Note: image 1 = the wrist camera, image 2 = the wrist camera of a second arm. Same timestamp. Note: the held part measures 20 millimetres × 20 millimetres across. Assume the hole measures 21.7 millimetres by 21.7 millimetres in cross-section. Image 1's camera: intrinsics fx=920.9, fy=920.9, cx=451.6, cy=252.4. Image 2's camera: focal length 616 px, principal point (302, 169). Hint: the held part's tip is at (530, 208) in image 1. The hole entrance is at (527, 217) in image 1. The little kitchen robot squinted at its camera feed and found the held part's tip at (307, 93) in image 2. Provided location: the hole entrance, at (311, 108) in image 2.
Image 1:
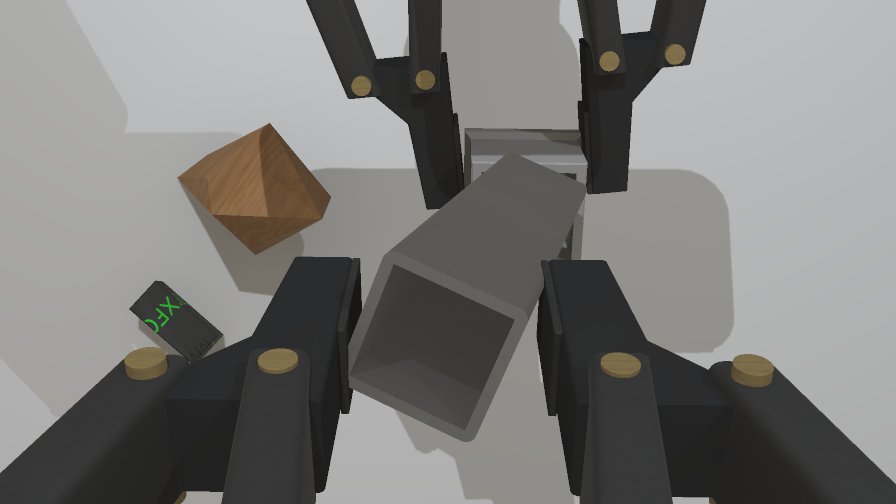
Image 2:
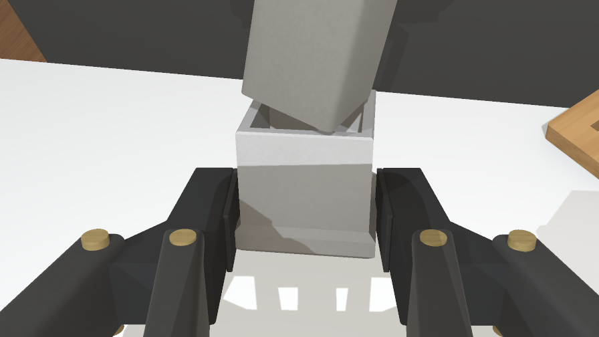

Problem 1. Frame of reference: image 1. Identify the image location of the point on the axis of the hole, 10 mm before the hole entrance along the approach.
(530, 232)

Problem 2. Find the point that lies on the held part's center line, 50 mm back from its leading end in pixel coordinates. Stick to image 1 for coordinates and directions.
(491, 262)

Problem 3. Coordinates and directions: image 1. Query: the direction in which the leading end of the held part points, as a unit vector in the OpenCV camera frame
[0.22, -0.23, 0.95]

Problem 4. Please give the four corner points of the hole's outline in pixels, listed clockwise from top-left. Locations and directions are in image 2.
(268, 88), (365, 92), (361, 132), (249, 127)

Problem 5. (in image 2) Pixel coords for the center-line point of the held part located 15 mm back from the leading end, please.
(323, 23)

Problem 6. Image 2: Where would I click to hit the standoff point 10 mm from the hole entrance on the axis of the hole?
(311, 62)

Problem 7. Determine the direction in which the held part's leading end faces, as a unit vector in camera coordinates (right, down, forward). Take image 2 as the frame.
[-0.18, 0.79, 0.59]

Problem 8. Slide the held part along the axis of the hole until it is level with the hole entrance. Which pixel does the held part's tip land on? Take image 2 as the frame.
(307, 116)

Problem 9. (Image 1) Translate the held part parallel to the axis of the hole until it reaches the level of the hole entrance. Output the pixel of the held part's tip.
(529, 201)

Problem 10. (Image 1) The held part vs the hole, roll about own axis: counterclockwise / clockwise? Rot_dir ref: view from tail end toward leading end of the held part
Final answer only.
clockwise

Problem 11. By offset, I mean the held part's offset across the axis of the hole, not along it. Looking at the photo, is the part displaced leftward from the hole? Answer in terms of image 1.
No

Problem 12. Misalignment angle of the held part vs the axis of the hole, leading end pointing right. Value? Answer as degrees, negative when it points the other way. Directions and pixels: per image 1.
+10

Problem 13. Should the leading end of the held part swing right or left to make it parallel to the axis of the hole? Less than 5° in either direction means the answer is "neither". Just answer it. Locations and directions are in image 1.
left

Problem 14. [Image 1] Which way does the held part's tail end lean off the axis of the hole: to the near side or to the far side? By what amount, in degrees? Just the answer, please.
near side, 10°

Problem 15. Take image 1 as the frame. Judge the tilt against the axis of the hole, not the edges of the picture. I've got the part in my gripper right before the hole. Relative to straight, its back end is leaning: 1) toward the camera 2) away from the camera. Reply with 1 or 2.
1

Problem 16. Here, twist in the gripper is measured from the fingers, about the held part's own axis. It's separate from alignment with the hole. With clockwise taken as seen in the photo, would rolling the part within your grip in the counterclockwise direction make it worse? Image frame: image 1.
No

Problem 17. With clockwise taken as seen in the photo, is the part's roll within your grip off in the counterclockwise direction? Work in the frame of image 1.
No

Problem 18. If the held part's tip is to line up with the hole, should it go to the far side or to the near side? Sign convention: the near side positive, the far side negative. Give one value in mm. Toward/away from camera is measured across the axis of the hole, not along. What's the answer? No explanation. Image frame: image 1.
-4

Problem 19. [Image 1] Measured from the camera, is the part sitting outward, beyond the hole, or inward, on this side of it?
Inward

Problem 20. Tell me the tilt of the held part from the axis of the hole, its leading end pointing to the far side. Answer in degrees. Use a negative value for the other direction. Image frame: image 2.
+9
